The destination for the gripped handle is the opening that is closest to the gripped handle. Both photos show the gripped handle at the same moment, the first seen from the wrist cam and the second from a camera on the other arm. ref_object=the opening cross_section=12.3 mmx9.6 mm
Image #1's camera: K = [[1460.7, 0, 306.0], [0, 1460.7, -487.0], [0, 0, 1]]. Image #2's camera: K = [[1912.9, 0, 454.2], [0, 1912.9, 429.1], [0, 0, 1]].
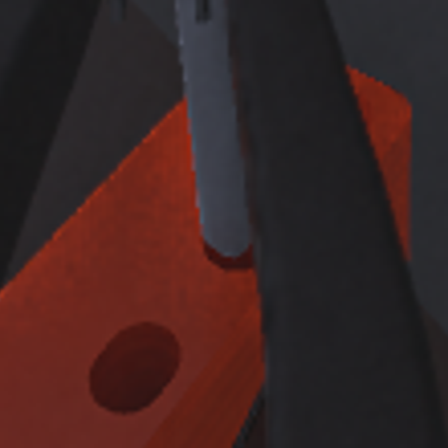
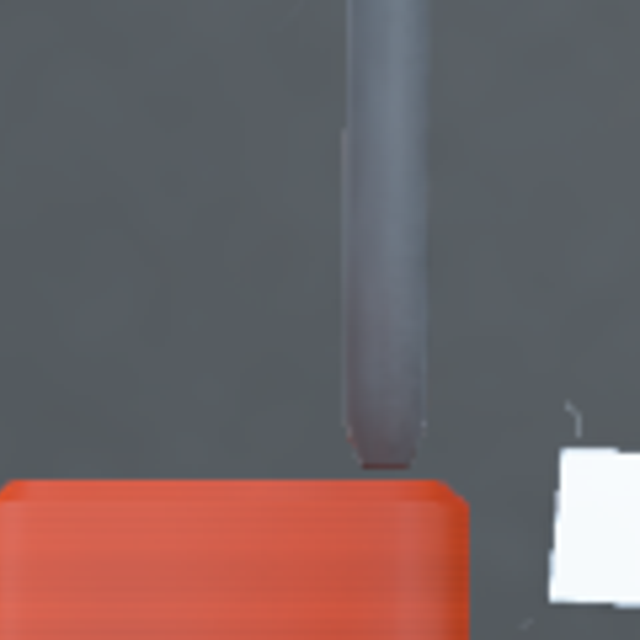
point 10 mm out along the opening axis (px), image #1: (241, 179)
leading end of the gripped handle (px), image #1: (235, 238)
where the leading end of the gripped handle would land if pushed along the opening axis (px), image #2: (384, 521)
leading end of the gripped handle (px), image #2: (385, 467)
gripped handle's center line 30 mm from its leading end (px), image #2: (387, 111)
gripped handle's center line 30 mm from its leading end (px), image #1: (220, 75)
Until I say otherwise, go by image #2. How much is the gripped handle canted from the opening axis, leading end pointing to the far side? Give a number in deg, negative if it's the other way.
3
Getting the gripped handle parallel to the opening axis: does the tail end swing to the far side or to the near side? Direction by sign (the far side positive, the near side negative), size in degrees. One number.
3
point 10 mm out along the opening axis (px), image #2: (365, 408)
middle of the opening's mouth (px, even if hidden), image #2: (364, 524)
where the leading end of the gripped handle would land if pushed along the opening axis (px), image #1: (237, 261)
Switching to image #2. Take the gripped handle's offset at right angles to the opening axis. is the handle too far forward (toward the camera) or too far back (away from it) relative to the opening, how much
too far forward, 4.2 mm
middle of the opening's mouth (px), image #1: (244, 232)
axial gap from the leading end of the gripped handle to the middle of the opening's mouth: 4.5 mm
